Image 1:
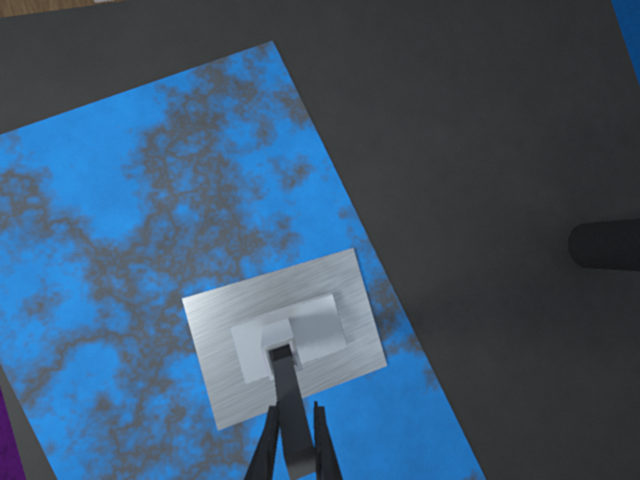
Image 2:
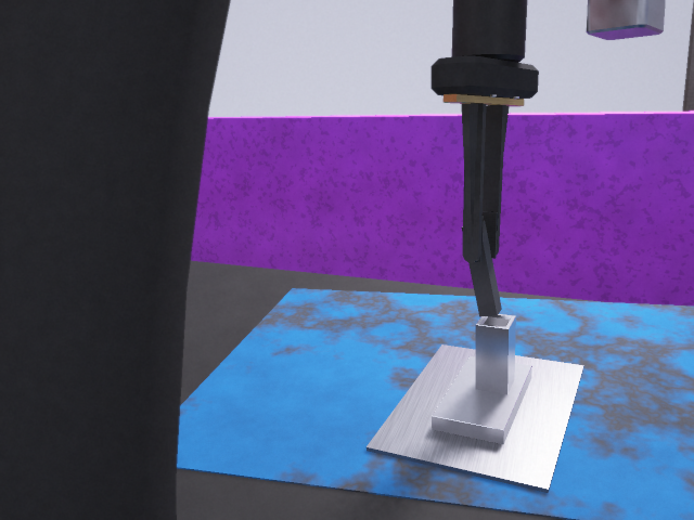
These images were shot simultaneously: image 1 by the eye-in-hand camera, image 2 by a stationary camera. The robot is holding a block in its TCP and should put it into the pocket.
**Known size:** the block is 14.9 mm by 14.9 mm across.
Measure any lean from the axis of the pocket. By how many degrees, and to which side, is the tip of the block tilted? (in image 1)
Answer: 1.6° to the left
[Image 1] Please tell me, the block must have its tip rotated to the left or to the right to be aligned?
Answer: To the right.
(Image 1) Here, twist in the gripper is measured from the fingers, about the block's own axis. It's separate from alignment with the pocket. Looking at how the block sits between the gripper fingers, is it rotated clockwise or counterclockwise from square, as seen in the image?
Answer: Counterclockwise
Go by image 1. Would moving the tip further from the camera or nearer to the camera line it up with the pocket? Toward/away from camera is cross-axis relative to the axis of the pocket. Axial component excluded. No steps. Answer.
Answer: nearer
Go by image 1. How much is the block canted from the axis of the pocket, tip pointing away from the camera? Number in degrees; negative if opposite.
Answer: -11.0
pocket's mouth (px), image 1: [281, 358]
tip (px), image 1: [284, 367]
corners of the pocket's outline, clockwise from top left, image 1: [268, 351], [289, 344], [295, 365], [274, 373]
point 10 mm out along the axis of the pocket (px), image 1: [282, 364]
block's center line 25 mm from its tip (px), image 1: [288, 390]
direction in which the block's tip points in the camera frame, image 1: [-0.20, -0.12, 0.97]
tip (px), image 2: [490, 312]
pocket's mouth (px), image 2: [496, 320]
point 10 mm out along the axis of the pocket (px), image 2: [496, 308]
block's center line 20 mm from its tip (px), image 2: [486, 290]
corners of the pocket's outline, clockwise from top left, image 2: [488, 314], [509, 317], [504, 325], [482, 322]
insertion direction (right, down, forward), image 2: [0.06, 0.95, 0.32]
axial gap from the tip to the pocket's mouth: 6 mm
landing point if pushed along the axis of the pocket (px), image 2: [490, 319]
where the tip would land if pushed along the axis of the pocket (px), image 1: [283, 364]
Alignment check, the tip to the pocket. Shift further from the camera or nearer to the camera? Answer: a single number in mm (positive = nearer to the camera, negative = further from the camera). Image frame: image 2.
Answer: +1
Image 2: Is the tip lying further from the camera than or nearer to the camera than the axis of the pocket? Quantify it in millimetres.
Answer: 1 mm further
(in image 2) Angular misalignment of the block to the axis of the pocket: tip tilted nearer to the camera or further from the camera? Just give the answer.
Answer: nearer
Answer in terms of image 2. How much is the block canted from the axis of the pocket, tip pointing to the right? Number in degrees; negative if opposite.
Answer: +10.8
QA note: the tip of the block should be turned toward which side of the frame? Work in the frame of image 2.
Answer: Left
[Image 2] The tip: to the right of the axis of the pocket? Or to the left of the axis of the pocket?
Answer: left
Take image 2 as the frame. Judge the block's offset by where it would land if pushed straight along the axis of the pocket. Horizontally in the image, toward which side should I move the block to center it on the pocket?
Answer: The right.
